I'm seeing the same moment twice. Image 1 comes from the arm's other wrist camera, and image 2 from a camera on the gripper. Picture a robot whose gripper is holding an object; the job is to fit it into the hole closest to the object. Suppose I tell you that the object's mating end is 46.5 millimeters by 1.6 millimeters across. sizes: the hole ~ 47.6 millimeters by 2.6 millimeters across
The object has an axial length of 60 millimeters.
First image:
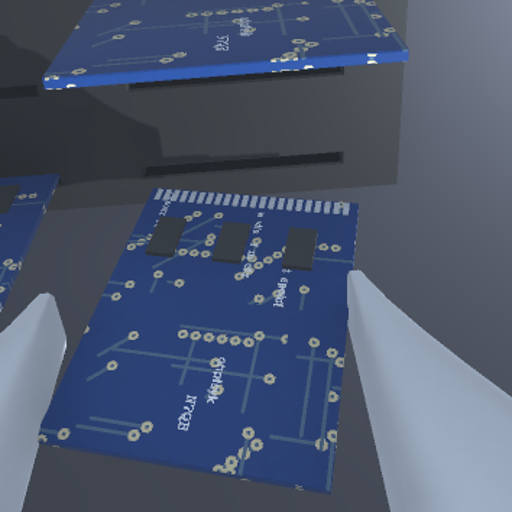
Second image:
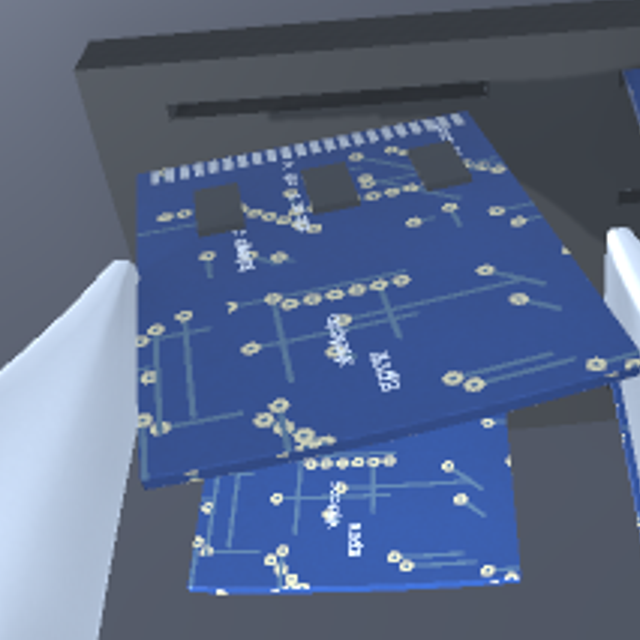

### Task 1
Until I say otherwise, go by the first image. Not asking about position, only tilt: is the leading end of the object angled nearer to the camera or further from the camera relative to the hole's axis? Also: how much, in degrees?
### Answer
Nearer, 9°

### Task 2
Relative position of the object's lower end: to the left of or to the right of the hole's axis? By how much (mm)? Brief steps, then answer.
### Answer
Leading end at x=252, y=197, hole at x=242, y=165
Gap along the axis ≈ 12.8 mm
Pushed straight in, it lands at x=250, y=168
Its miss has a component of 8.3 px to the right
Scale that way ≈ 4.17 px/mm
Offset = 8.3 / 4.17 = 2.0 mm
So: Right, 2.0 mm

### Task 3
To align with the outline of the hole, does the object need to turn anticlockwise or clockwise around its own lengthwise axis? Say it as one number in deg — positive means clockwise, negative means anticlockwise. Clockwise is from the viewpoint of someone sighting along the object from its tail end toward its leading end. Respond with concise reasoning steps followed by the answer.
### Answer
Across its leading end, its midline runs from x=155, y=190 to x=356, y=205
Matched to the hole, that would run from x=155, y=190 to x=356, y=205
So it's rolled about 0°
So: 0
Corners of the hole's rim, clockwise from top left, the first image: x=142, y=168, x=341, y=152, x=341, y=162, x=144, y=177
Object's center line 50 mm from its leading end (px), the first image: x=193, y=403
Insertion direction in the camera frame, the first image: [-0.03, -0.51, 0.86]
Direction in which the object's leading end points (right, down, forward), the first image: [0.20, -0.63, 0.75]
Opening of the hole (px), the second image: x=325, y=102
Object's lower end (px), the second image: x=304, y=147
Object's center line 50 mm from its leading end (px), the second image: x=378, y=365
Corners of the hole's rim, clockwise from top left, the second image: x=169, y=106, x=485, y=82, x=486, y=97, x=173, y=120
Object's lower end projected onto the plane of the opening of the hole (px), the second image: x=311, y=97

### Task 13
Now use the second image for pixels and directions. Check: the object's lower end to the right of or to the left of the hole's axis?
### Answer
Left

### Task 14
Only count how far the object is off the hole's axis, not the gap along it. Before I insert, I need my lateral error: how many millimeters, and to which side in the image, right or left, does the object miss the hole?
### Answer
2.2 mm, left
